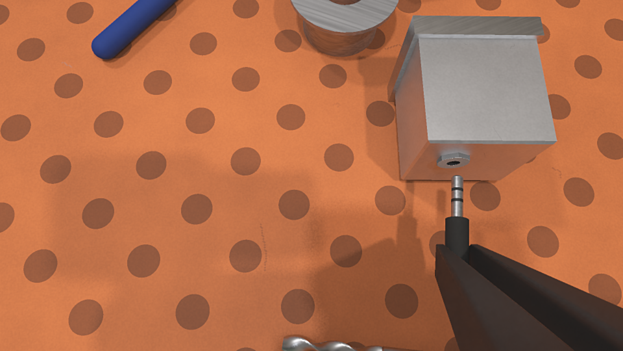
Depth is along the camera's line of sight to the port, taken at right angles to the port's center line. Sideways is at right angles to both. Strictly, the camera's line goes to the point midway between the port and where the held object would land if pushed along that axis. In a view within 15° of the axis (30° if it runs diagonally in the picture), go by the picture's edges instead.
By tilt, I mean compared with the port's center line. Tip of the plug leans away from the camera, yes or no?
Yes
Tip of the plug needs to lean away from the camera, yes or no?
No
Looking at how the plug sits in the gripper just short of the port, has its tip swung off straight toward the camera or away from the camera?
Its tip has swung 4.5° away from the camera.
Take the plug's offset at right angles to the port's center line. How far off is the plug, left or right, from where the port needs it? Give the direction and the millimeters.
0.7 mm right
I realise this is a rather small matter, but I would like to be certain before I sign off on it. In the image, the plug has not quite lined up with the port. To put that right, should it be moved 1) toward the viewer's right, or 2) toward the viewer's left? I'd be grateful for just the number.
2
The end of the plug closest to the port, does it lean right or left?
It leans right.
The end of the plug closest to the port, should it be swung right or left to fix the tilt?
It should be swung left.
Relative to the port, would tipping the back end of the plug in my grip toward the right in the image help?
Yes
